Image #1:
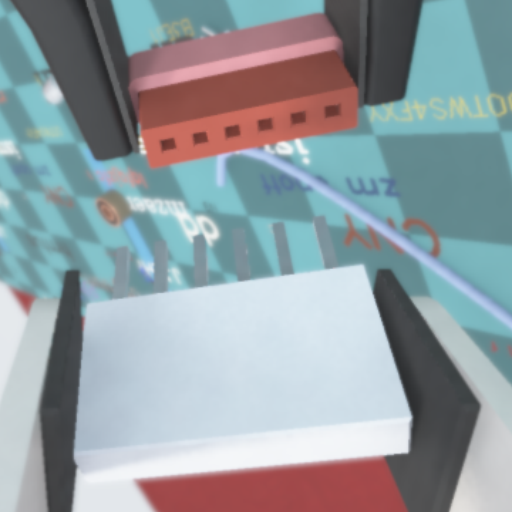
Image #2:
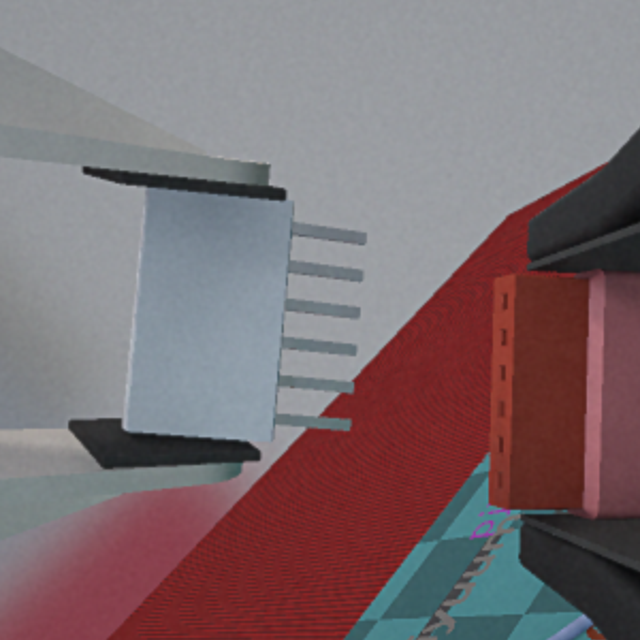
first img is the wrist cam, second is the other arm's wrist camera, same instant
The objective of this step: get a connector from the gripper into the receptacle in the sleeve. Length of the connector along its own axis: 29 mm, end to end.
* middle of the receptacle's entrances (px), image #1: [249, 129]
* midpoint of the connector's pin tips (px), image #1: [218, 235]
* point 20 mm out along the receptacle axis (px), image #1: [275, 216]
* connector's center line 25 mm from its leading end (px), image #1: [234, 413]
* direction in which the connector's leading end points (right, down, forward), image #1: [0.01, -0.64, 0.77]
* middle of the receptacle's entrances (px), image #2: [501, 391]
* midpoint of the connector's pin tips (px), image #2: [357, 331]
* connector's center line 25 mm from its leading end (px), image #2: [168, 310]
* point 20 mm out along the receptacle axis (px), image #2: [365, 388]
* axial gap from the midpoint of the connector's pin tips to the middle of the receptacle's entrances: 21.4 mm
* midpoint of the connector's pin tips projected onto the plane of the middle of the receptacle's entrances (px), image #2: [502, 338]
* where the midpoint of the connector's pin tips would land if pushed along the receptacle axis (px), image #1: [201, 139]
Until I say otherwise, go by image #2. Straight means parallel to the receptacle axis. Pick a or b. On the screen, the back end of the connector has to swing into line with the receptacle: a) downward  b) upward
a
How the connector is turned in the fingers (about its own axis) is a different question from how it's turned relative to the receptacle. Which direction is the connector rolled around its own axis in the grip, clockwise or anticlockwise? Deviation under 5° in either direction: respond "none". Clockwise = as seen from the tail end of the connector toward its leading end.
anticlockwise
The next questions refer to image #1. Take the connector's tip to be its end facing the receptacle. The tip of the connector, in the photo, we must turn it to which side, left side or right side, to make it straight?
left
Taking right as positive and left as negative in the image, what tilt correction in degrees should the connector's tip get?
-4°
